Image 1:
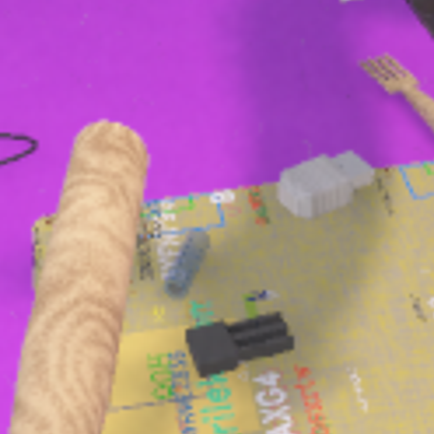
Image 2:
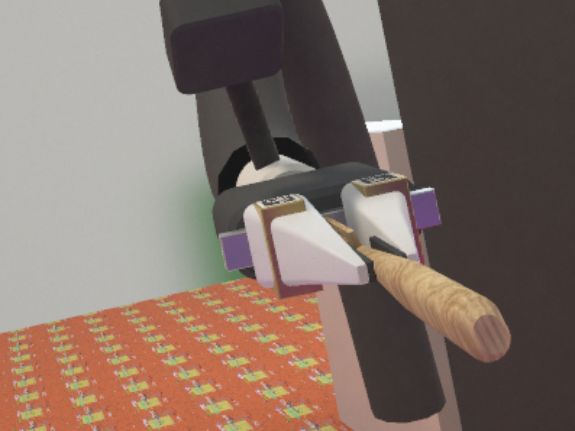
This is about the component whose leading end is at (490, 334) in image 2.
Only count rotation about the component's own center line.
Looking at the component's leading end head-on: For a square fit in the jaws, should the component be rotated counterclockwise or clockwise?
Clockwise
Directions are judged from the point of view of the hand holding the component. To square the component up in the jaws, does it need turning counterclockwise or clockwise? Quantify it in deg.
15° counterclockwise
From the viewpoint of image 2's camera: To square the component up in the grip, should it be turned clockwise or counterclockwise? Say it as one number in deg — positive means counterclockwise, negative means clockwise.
-15
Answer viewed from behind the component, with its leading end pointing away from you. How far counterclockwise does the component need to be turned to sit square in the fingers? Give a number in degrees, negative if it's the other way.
15
